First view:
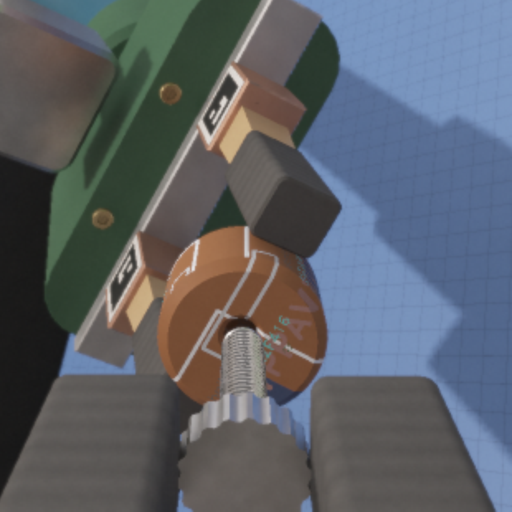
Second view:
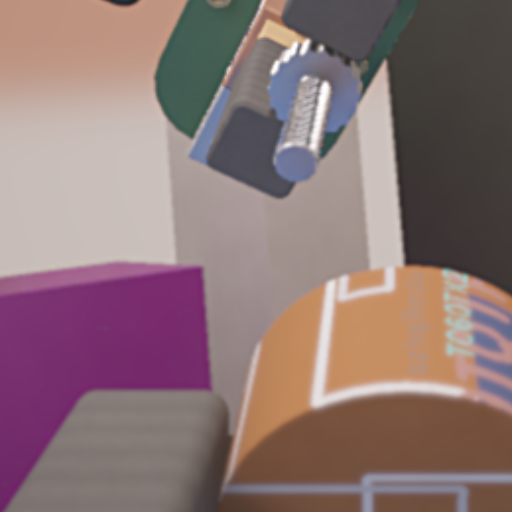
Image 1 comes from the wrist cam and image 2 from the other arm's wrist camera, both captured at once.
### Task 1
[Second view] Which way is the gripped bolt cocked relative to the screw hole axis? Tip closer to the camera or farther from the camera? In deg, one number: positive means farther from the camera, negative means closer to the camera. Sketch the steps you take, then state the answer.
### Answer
Tip at (295, 163)
20 mm back along its center line: (314, 93)
If it were straight, that would be at (311, 91)
The difference has a component of 1.5 px farther from the camera
At about 7.09 px/mm, that's 1.5 / 7.09 = 0.2 mm
Its rear end leans asin(0.2 / 20) = 1° that way, so its tip points closer to the camera
So: -1
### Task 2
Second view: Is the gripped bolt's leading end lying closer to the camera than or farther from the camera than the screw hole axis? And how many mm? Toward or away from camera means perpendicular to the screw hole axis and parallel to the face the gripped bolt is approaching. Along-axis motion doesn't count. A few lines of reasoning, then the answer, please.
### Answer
The second view: tip at (295, 163), screw hole at (397, 380)
The first view: tip at (243, 345), screw hole at (240, 336)
Let g be the gap along the axis, d the offset away from the second view's camera, and s the offset to the right in the second view
s ≈ -12.1 mm
In the second view it looks 22.8 mm out along the axis: 0.64 g - 0.76 d - 0.08 s = 22.8
In the first view it looks 0.3 mm across the axis (right is positive): 0.93 d - 0.37 s = 0.3
Solving: g = 28.8 mm, d = -4.5 mm
So: 4.5 mm closer
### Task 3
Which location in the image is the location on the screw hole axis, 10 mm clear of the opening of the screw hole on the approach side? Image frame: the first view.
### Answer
(240, 368)
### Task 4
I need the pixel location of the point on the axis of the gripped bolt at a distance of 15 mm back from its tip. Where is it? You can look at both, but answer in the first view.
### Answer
(243, 419)
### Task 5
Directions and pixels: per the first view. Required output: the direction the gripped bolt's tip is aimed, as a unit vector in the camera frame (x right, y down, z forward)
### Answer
[0.02, -0.21, 0.98]
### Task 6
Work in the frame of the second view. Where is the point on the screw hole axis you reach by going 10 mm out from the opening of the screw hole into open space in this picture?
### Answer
(398, 309)
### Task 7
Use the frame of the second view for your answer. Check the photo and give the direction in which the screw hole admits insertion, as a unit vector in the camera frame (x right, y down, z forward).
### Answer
[0.00, 0.41, -0.91]
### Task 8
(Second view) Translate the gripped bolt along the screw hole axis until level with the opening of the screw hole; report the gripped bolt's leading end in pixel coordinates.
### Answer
(259, 323)
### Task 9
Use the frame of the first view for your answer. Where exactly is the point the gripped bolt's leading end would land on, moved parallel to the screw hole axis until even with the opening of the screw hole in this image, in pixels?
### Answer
(242, 257)
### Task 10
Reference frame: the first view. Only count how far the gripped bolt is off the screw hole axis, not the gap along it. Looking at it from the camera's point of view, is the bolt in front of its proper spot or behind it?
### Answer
front
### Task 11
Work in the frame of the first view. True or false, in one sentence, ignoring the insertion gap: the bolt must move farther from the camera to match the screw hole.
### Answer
True, it must move farther from the camera.
